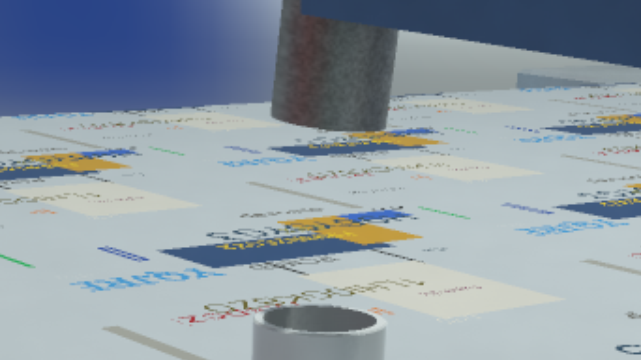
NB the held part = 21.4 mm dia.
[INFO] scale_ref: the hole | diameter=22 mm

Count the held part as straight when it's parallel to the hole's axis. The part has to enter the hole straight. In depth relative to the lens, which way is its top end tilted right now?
Toward the lens
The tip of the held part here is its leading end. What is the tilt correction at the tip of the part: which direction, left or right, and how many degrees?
Right, 4°
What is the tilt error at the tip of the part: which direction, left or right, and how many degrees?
Left, 4°
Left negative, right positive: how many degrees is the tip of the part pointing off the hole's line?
-4°
